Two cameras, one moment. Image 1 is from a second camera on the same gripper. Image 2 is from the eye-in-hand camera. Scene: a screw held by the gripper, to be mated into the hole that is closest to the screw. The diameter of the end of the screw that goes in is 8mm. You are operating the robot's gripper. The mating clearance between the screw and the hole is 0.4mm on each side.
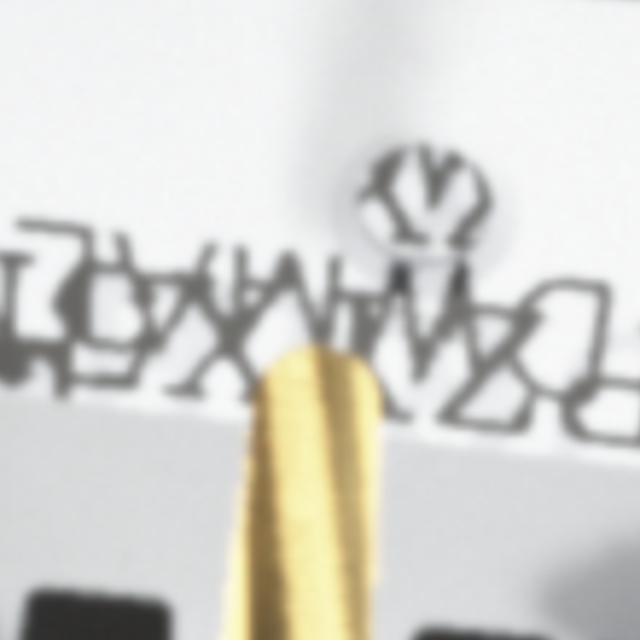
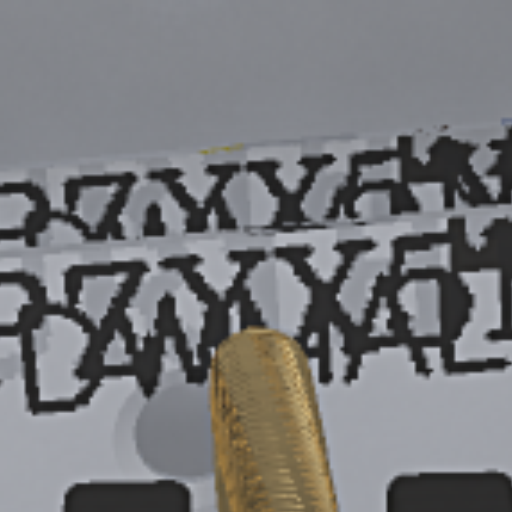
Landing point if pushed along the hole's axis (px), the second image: (248, 331)
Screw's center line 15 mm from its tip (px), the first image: (307, 520)
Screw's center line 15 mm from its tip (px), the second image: (269, 450)
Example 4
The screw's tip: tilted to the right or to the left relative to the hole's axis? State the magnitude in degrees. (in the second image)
2 deg right
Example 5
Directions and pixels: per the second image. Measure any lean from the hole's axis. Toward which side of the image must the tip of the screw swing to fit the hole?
Left
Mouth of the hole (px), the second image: (188, 439)
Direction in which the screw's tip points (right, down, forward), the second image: [-0.04, -0.29, 0.96]
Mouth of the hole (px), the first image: (424, 213)
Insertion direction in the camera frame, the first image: [0.10, -0.45, 0.89]
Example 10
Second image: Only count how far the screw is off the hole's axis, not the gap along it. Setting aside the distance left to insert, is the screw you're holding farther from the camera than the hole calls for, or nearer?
Nearer
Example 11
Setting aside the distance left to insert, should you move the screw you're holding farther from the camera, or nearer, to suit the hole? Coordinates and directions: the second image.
Farther
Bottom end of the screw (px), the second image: (259, 373)
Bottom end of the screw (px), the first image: (315, 397)
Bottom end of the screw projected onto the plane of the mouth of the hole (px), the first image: (326, 323)
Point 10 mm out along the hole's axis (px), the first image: (418, 281)
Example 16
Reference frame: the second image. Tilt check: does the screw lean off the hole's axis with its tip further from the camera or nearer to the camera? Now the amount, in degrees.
1 deg nearer
